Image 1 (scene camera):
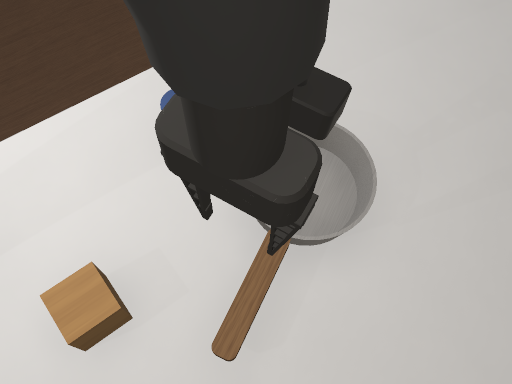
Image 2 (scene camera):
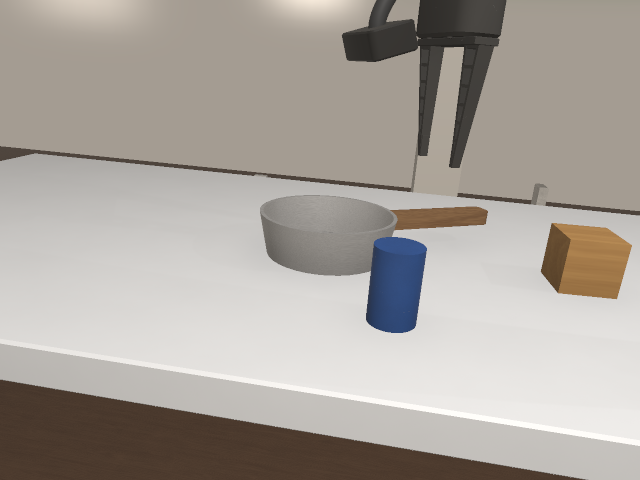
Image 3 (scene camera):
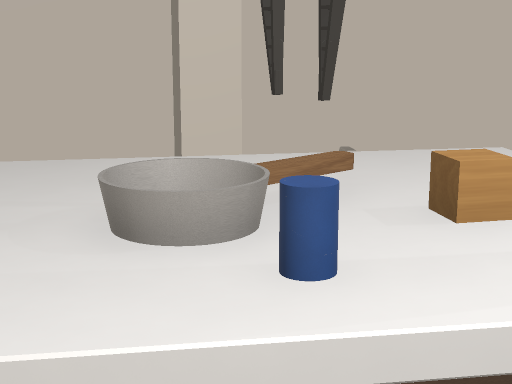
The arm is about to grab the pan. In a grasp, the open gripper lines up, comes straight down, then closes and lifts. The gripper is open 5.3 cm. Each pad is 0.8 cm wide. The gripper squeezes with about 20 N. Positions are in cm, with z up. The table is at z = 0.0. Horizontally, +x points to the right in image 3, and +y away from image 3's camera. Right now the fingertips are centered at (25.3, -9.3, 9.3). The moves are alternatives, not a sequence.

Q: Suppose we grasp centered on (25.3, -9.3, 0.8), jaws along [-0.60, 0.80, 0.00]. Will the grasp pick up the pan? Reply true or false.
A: false

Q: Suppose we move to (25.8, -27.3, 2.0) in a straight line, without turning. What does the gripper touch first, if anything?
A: The cylinder

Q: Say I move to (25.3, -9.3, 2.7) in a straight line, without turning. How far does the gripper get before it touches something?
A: About 5.6 cm
